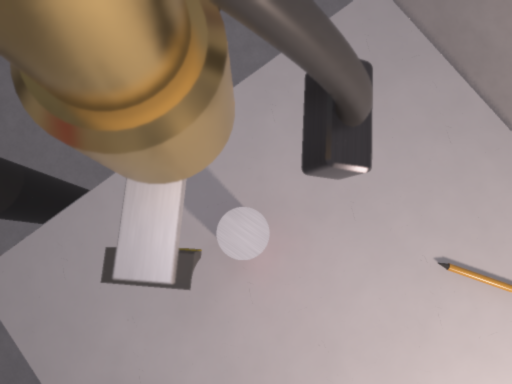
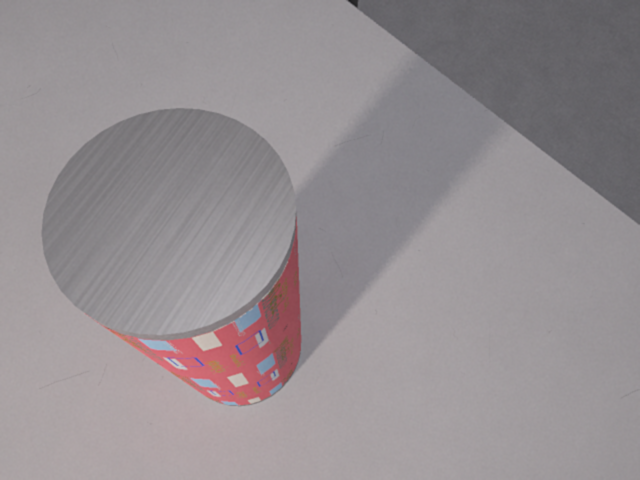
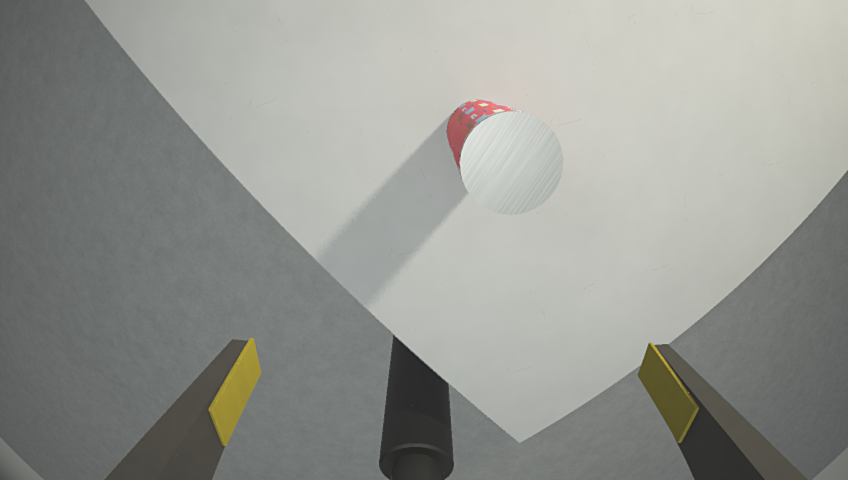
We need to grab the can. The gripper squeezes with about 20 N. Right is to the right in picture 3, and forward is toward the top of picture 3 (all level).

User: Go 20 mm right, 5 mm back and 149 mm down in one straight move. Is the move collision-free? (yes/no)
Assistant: yes
